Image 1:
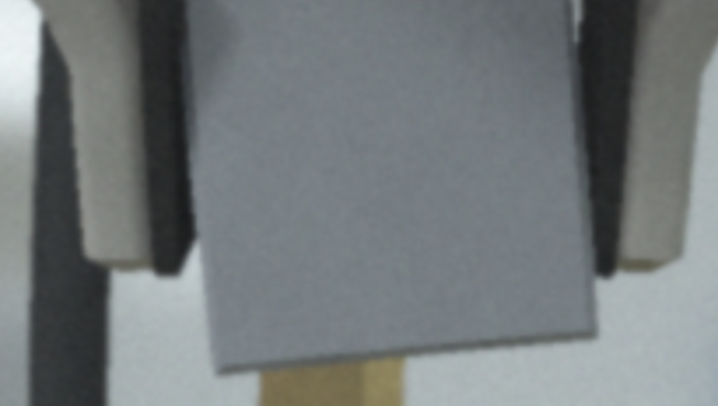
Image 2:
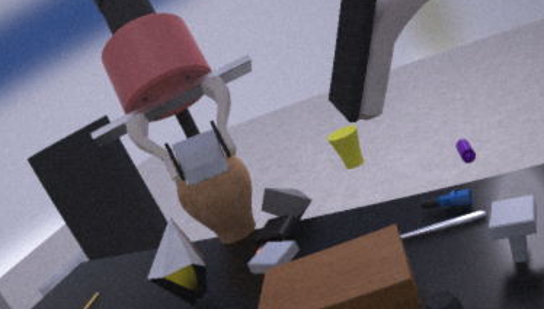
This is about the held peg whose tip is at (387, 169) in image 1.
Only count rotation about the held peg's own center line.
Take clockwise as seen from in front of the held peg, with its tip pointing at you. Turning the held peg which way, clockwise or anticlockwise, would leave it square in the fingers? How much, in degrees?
Anticlockwise, 6°
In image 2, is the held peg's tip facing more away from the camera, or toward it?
Toward
